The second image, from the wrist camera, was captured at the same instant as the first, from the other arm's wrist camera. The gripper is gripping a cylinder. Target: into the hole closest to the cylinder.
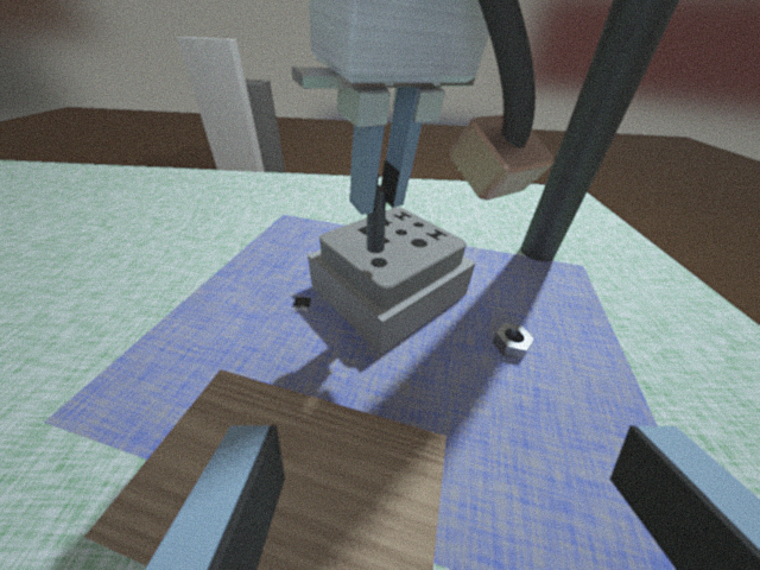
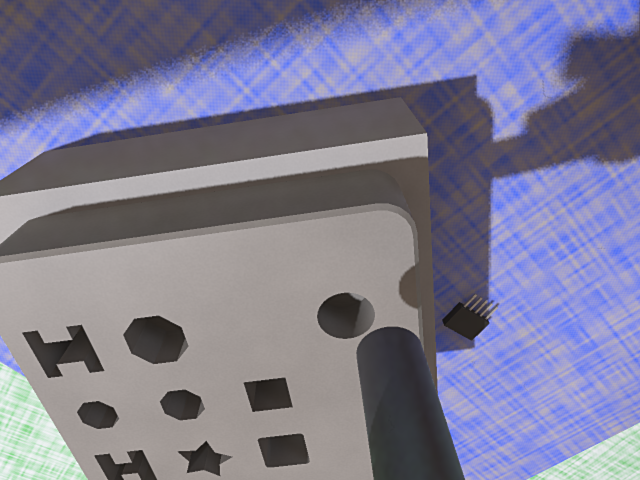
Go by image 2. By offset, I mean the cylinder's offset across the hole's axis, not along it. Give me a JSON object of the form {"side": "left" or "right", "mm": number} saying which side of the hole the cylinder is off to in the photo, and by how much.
{"side": "right", "mm": 10.2}
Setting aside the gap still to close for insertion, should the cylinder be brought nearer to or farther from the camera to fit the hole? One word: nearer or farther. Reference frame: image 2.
farther
